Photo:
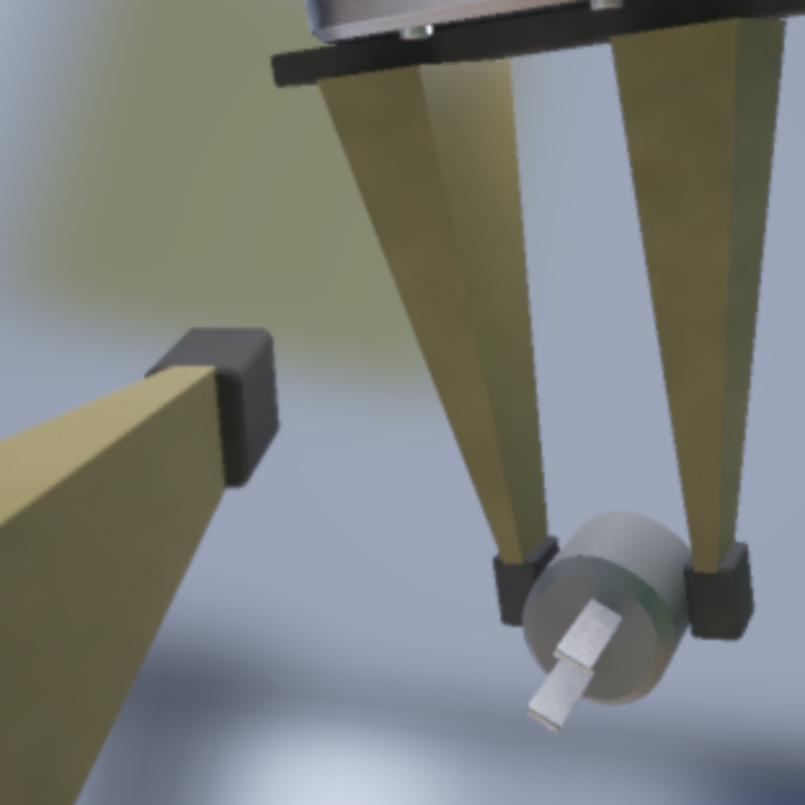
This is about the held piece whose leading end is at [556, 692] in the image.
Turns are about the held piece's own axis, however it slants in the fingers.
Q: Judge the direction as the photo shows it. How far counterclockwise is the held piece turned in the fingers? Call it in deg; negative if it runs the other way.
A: -31
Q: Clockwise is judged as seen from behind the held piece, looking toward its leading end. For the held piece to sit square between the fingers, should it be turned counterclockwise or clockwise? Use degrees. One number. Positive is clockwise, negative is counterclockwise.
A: 31
